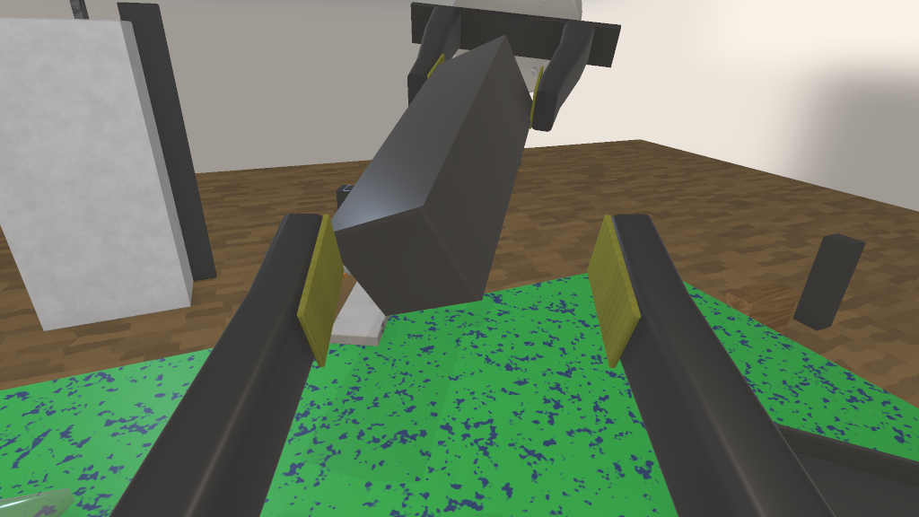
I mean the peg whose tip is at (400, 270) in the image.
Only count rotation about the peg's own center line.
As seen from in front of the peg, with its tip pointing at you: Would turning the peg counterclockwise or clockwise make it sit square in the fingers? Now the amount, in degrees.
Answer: clockwise, 29°
